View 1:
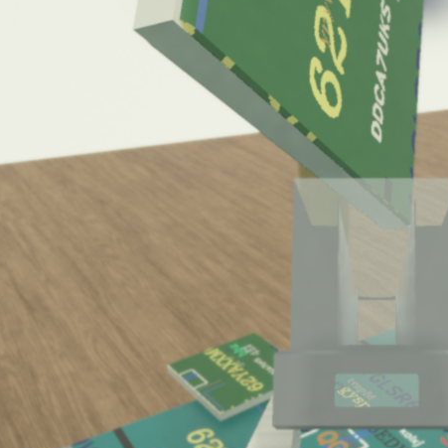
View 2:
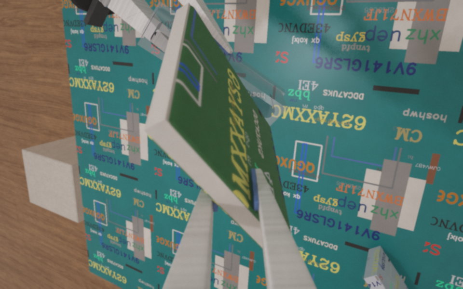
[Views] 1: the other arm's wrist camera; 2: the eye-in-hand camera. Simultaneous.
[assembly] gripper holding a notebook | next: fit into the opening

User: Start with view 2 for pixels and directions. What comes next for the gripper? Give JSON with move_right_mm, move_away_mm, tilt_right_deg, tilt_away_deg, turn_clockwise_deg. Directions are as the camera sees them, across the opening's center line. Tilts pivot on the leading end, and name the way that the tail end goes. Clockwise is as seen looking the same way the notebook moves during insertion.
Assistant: {"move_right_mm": -7.8, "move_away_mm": 9.7, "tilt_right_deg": -1, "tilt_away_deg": -5, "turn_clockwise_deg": -24}
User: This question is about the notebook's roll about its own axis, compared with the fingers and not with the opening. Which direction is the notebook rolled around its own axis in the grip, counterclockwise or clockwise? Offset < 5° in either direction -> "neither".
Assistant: counterclockwise
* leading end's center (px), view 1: [313, 159]
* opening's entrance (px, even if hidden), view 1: [376, 263]
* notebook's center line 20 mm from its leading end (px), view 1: [322, 68]
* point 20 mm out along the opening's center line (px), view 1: [376, 163]
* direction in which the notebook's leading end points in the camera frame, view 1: [-0.07, 0.97, -0.23]
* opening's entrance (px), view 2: [217, 78]
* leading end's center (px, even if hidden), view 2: [230, 79]
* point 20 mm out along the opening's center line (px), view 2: [216, 93]
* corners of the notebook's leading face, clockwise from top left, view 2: [177, 12], [190, 4], [270, 128], [259, 133]
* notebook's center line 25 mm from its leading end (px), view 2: [232, 105]
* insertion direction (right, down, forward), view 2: [-0.02, -0.60, 0.80]
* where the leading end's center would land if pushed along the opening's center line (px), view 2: [230, 63]
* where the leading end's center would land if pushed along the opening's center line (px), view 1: [311, 264]
